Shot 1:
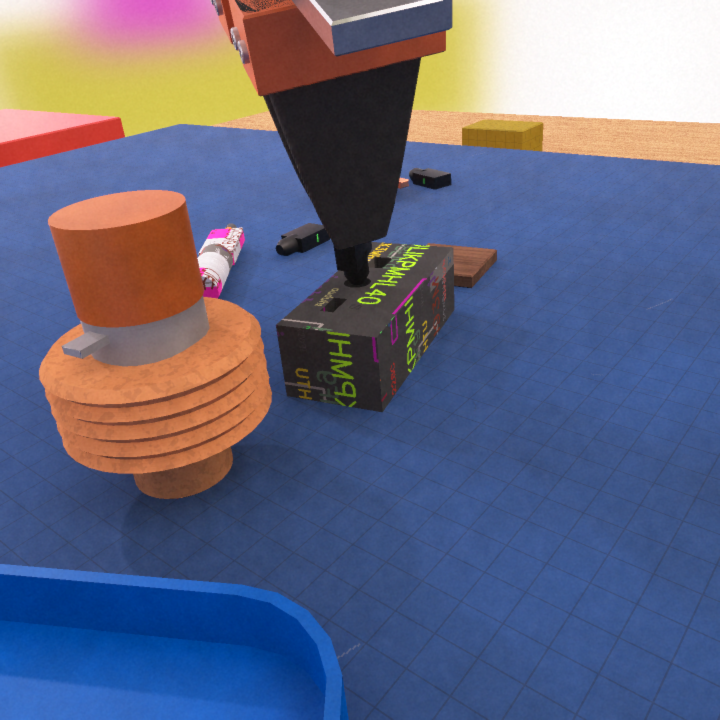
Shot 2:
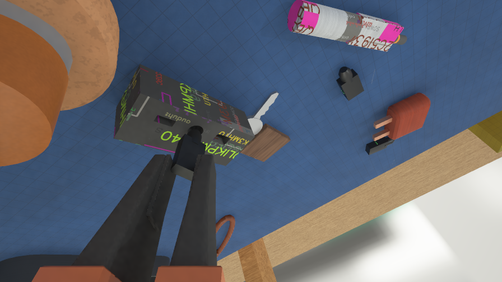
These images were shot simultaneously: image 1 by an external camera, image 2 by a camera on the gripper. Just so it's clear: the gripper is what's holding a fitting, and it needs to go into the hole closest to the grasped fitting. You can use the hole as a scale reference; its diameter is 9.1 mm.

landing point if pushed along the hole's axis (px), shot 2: [195, 131]

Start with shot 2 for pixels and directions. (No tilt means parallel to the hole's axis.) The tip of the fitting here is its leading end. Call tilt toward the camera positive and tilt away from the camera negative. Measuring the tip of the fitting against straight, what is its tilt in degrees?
-6°

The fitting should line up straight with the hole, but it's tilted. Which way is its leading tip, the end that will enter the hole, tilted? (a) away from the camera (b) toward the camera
a
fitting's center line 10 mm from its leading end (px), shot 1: [354, 256]
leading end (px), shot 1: [357, 280]
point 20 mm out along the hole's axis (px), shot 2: [201, 158]

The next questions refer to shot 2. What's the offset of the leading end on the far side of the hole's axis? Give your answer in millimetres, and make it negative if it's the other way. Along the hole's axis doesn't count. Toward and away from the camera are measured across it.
+0.1
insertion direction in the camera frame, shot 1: [0.08, 0.87, 0.48]
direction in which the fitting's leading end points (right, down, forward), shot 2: [0.00, -0.69, 0.72]
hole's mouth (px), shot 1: [357, 282]

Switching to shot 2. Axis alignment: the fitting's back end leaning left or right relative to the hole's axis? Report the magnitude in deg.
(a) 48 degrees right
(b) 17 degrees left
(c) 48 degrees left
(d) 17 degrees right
b
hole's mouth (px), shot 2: [195, 131]
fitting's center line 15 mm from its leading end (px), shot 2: [190, 151]
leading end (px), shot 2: [195, 132]
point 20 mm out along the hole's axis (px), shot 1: [352, 224]
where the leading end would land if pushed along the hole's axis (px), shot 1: [357, 282]
